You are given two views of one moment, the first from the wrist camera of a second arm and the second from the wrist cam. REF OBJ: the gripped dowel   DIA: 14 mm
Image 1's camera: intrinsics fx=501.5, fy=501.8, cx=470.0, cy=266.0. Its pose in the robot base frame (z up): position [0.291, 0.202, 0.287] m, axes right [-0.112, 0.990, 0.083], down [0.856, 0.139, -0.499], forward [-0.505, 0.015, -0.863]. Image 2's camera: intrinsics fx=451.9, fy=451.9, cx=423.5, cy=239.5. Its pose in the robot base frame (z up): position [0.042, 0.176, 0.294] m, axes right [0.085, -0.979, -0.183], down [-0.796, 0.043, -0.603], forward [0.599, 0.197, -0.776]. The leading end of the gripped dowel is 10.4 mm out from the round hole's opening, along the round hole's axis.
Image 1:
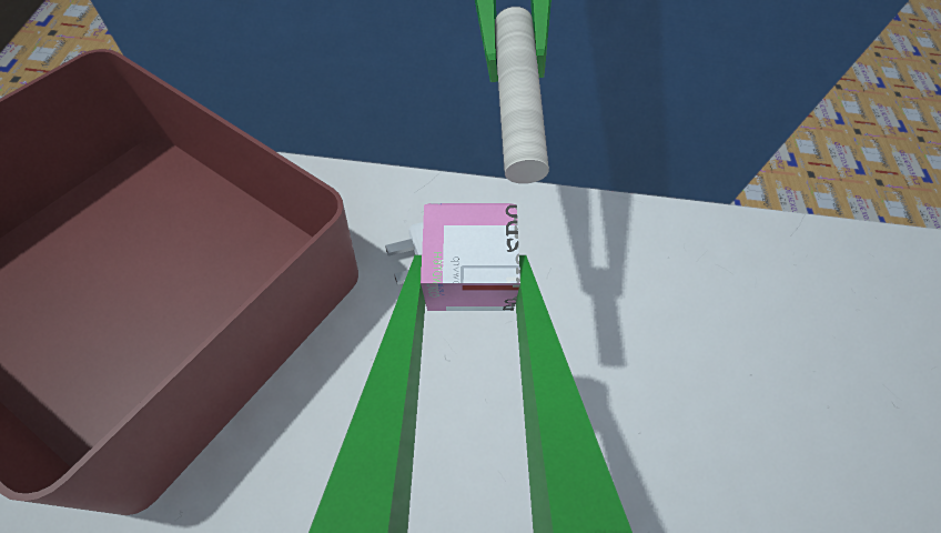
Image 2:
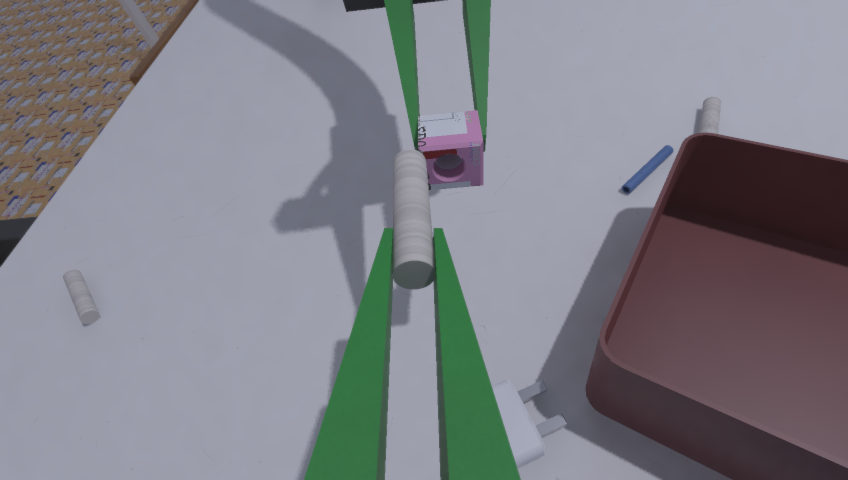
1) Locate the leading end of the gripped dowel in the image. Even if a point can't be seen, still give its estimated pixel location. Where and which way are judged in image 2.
(409, 163)
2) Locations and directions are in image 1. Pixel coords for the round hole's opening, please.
(474, 219)
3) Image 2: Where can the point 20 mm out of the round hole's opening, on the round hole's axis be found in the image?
(451, 196)
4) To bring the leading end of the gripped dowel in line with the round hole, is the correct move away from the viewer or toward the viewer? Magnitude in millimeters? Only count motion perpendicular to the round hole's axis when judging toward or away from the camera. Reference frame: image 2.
away, 11.0 mm
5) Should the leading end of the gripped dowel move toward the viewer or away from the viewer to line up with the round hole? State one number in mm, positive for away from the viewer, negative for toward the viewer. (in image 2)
11.0
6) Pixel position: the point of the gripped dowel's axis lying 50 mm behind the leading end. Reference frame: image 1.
(516, 52)
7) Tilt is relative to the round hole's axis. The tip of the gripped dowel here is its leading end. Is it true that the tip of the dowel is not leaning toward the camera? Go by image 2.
Yes
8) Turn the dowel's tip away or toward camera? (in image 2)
toward
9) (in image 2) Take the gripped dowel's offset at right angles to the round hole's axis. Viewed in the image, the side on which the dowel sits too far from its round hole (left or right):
Left
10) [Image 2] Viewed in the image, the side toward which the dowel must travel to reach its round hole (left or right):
Right
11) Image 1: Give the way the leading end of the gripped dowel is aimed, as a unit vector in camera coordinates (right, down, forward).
[0.03, 0.93, -0.37]
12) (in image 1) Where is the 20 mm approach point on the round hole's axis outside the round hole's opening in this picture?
(474, 168)
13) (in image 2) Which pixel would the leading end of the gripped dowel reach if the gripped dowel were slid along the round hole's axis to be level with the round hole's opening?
(409, 149)
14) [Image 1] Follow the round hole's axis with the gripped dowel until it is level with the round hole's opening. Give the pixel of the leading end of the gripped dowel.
(528, 200)
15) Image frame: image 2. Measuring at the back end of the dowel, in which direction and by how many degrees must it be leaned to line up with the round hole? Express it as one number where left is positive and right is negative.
+2°
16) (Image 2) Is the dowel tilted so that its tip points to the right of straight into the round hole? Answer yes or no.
no
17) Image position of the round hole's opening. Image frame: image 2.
(449, 168)
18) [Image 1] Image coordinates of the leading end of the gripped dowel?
(526, 172)
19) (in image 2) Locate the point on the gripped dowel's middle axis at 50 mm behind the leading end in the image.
(413, 245)
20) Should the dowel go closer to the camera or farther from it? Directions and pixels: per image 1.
Farther
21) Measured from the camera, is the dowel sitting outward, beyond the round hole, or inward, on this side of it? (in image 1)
Inward
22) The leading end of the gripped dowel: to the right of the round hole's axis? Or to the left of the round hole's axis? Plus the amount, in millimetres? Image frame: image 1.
right, 17.3 mm
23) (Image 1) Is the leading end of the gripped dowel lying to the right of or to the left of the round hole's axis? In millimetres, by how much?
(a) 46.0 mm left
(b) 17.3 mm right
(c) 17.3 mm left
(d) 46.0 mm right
b
